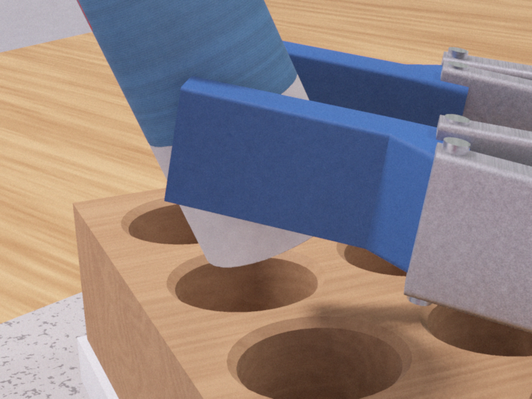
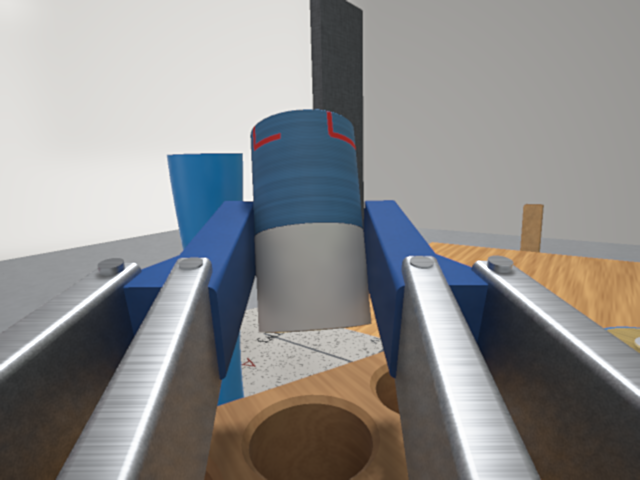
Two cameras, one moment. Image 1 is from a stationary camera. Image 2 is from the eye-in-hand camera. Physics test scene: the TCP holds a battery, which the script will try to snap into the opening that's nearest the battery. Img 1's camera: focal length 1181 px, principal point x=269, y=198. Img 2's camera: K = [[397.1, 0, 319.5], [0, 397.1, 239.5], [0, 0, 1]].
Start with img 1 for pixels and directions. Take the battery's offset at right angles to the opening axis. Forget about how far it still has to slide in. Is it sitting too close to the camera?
No
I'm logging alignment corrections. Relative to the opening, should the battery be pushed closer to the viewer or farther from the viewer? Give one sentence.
It should be pushed closer to the viewer.
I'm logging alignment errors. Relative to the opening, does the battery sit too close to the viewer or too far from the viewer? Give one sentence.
It sits too far from the viewer.
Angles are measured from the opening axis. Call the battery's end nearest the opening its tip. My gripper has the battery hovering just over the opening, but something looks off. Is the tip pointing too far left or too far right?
Too far right.
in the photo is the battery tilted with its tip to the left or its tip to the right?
right
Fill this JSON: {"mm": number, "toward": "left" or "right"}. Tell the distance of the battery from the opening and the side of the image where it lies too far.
{"mm": 7.4, "toward": "left"}
